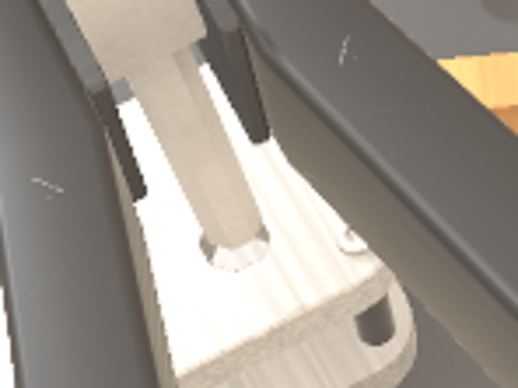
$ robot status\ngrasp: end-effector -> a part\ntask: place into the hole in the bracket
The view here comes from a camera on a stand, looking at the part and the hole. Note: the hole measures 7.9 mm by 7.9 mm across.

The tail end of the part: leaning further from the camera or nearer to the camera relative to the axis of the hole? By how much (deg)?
Nearer, 9.3 degrees
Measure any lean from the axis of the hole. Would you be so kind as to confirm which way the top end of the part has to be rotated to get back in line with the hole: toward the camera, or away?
Away
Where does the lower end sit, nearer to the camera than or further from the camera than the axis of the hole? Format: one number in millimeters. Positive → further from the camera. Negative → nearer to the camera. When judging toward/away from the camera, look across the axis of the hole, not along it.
-4
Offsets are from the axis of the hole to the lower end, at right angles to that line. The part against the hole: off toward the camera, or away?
toward the camera
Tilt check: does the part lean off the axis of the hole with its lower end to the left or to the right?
Right
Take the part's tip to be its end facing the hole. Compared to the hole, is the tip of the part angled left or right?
Right.
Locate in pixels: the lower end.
(230, 220)
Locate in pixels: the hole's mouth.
(234, 239)
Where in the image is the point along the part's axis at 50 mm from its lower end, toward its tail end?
(152, 52)
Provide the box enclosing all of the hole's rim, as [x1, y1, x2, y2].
[200, 209, 268, 269]
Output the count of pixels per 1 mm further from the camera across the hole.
7.3
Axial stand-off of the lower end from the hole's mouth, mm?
11 mm
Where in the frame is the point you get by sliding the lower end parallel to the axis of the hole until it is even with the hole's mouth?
(245, 265)
